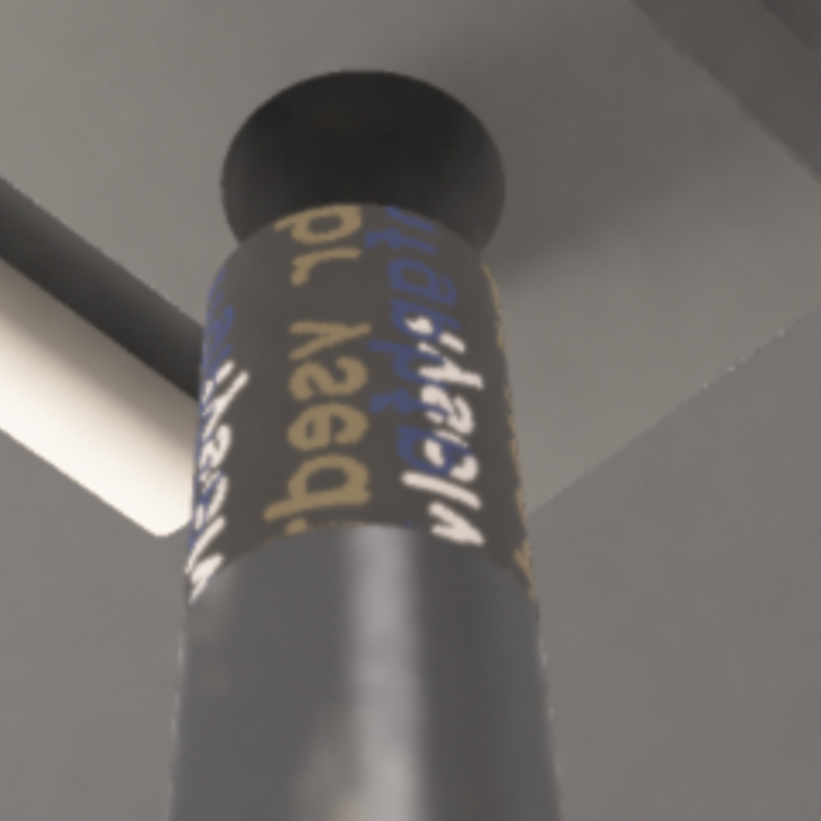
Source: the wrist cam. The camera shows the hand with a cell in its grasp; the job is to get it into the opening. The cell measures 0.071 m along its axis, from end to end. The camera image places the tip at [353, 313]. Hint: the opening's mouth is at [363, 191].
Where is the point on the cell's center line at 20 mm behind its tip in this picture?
[358, 537]
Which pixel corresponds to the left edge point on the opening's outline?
[220, 189]
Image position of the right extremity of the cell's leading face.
[498, 312]
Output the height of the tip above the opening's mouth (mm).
10
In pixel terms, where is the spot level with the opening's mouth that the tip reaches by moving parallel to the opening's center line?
[354, 229]
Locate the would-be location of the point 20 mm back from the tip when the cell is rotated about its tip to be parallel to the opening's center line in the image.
[349, 521]
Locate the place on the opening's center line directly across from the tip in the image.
[362, 273]
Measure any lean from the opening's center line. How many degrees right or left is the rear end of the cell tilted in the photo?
1.7° right.
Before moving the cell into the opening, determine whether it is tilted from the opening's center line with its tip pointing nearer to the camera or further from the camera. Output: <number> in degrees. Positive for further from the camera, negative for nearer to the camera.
-4.1
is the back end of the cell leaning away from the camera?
yes
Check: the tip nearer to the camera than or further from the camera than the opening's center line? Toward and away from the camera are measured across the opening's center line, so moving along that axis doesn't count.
Further
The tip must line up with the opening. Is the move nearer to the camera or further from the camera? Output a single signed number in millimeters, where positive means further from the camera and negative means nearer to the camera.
-4
